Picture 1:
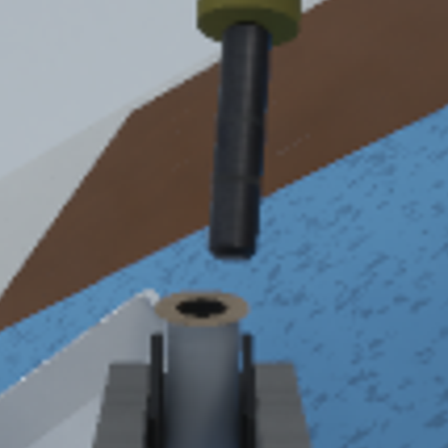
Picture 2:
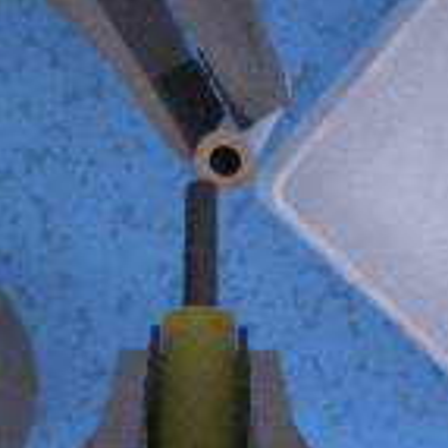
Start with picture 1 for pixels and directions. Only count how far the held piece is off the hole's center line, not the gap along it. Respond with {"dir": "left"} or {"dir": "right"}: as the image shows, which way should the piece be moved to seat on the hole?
{"dir": "left"}
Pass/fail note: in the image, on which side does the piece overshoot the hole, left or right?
Right
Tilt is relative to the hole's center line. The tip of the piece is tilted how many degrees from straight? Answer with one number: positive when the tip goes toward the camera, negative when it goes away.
+31°
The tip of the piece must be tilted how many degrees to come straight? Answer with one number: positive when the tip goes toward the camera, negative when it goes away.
-31°
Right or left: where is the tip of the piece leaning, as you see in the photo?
left
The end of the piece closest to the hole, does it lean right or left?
It leans left.
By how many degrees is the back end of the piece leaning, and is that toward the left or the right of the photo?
4°, toward the right.
